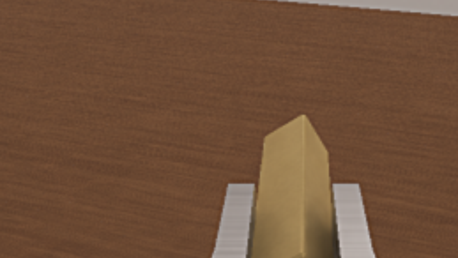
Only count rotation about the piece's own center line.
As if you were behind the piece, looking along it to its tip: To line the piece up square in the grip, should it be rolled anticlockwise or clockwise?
clockwise
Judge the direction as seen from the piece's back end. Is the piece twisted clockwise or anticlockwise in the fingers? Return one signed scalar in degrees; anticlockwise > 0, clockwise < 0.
30.9
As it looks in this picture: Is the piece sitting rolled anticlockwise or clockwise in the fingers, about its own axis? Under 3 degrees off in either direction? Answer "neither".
anticlockwise
